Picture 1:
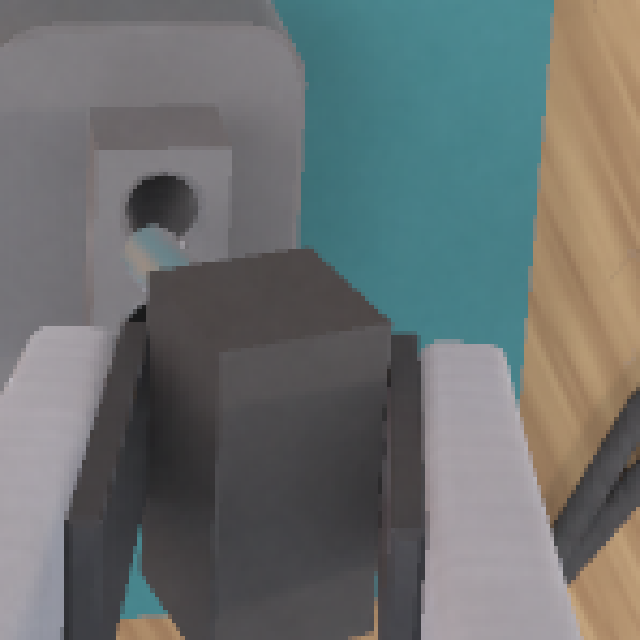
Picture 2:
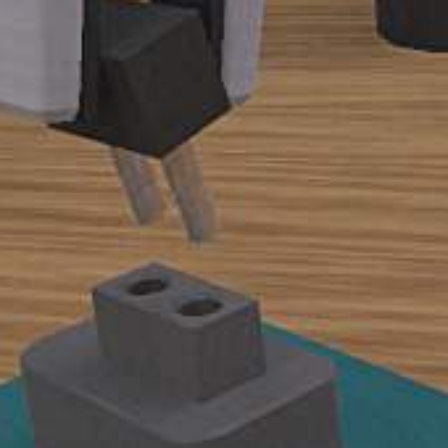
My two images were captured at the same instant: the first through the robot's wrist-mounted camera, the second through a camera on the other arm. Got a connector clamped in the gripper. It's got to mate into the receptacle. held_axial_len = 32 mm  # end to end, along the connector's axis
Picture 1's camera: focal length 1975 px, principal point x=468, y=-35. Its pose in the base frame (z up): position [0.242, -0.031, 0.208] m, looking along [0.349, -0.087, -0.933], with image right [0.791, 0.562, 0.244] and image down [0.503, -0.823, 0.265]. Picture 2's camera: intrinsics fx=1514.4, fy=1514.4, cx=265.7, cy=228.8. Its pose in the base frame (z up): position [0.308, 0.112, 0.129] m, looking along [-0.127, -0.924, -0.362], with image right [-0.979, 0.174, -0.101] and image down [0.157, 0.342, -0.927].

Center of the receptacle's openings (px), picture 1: x=161, y=274
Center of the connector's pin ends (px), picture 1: x=148, y=318
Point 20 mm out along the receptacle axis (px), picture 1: x=185, y=378
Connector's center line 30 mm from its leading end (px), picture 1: x=293, y=491
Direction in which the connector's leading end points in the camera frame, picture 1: [-0.48, -0.26, 0.84]
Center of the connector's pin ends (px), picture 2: x=178, y=223
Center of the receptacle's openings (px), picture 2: x=172, y=293
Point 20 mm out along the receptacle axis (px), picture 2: x=154, y=160
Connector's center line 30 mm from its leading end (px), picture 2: x=104, y=32
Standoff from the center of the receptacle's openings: 10.2 mm
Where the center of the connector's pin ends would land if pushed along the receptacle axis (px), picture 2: x=186, y=289
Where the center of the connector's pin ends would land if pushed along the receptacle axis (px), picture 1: x=137, y=268
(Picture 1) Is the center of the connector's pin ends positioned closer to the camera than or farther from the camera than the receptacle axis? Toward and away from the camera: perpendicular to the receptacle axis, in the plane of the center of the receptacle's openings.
Closer
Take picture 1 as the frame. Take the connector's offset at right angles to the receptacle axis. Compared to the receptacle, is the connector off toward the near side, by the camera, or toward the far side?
Toward the near side, 1.1 mm.
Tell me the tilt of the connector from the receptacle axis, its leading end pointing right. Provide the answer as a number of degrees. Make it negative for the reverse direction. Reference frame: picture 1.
-14.2
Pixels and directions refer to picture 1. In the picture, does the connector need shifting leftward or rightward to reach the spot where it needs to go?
It needs shifting rightward.
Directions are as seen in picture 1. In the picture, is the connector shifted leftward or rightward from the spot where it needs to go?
It's shifted leftward.
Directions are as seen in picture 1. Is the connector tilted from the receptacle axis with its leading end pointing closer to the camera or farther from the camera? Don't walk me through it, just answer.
Closer
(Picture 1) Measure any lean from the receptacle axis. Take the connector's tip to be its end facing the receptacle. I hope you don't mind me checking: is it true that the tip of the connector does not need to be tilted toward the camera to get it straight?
Yes
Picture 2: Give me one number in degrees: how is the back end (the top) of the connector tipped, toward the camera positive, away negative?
+8.5°
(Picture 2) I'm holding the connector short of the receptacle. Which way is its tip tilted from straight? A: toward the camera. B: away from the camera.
B
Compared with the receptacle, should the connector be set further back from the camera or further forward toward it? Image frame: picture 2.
Further forward
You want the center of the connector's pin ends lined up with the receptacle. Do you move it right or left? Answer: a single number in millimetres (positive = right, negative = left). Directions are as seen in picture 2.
-2.1
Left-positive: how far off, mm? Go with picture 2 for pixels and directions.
-2.1 mm
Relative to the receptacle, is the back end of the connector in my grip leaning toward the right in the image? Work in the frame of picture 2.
No
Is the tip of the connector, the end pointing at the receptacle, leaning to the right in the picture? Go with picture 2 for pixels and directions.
Yes
